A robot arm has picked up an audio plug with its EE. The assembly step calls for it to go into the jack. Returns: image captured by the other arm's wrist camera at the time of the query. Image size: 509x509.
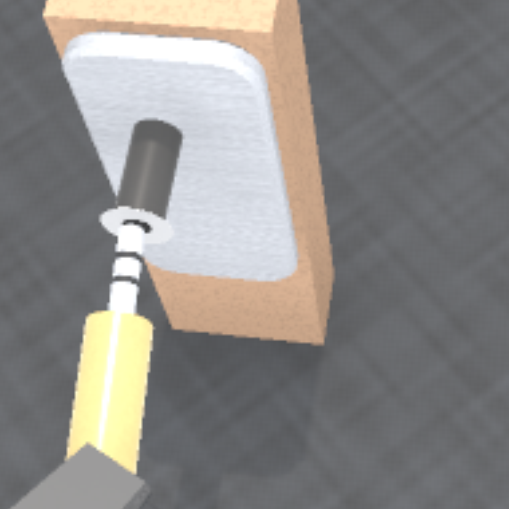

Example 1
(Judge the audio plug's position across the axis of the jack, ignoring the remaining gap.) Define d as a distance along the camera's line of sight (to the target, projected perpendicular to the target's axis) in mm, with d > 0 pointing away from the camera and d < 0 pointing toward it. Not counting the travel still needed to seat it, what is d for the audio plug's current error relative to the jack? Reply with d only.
-1.4
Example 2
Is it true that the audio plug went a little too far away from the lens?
No
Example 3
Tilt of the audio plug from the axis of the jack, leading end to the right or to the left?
Left
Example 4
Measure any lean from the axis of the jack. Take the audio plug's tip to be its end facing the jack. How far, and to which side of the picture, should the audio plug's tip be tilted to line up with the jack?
5° to the right
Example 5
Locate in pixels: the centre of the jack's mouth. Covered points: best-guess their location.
[137, 226]
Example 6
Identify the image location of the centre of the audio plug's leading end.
[132, 227]
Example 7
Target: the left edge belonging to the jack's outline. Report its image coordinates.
[122, 222]
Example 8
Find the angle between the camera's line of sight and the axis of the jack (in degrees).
64 degrees
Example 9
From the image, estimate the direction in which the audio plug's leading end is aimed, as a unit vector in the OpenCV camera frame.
[0.07, -0.91, 0.41]
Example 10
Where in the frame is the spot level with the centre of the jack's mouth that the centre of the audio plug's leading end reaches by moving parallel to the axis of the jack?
[134, 221]
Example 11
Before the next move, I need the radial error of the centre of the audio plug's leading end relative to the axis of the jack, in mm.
1.5 mm
